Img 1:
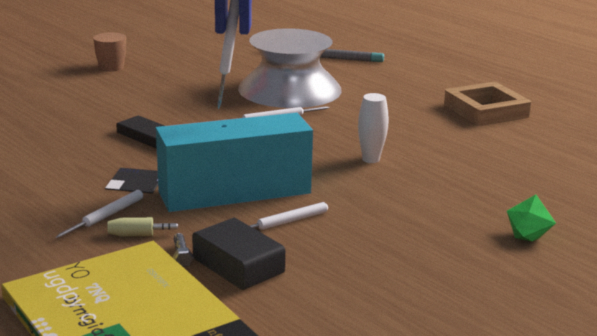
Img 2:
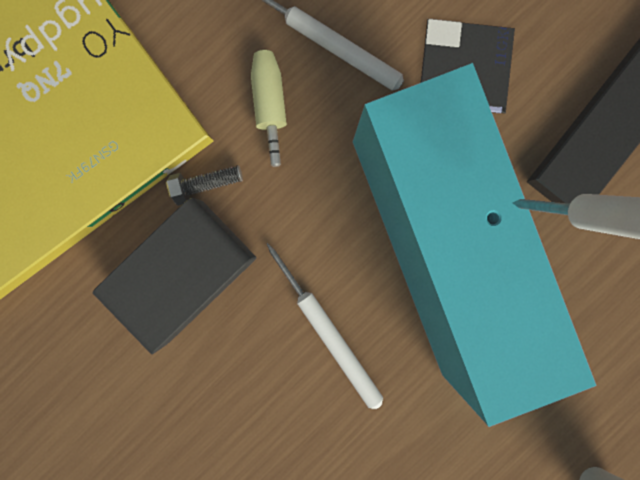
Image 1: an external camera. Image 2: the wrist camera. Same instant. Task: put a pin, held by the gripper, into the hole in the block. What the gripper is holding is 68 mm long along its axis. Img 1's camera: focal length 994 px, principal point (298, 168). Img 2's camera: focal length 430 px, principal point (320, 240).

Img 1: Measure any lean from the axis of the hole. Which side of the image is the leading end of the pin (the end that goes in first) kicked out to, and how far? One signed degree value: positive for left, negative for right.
9°
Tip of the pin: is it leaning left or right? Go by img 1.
Left.
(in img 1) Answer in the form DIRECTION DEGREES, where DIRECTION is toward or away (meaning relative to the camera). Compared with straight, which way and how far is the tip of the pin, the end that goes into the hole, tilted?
toward 5
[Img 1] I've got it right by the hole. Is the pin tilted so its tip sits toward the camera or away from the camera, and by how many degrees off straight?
Tip toward the camera, 5°
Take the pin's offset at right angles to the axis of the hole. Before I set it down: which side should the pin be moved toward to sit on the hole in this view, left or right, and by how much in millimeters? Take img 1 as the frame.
Right, 3 millimeters
